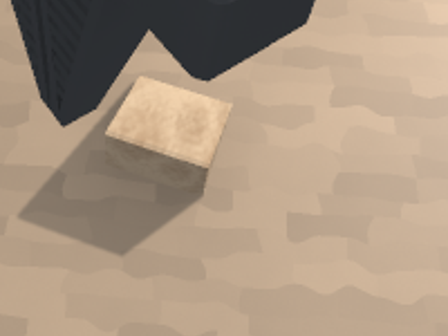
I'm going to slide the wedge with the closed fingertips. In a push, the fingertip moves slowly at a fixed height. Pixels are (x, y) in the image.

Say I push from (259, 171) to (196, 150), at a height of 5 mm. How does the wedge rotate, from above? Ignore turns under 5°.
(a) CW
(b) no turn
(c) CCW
b
